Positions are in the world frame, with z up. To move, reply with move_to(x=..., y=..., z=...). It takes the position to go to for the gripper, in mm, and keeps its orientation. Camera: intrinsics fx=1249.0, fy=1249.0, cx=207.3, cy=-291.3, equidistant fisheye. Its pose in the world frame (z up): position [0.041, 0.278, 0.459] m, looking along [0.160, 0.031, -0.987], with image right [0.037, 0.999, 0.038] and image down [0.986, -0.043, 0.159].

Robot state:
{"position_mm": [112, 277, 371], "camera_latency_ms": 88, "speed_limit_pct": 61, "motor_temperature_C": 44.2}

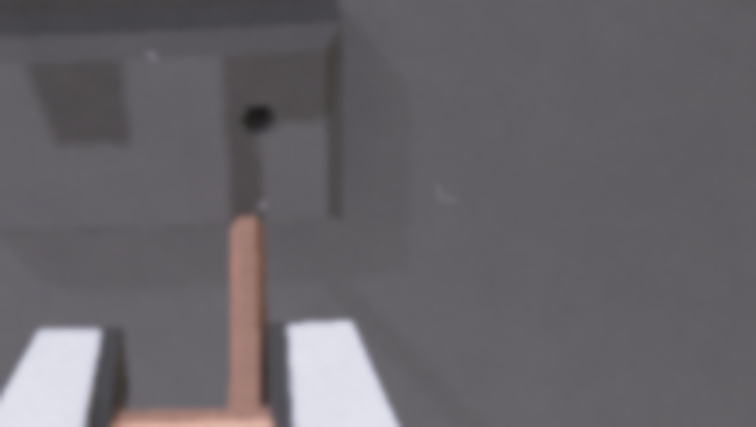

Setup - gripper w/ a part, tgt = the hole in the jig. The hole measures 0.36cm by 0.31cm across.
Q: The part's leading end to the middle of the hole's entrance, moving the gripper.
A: move_to(x=100, y=278, z=371)
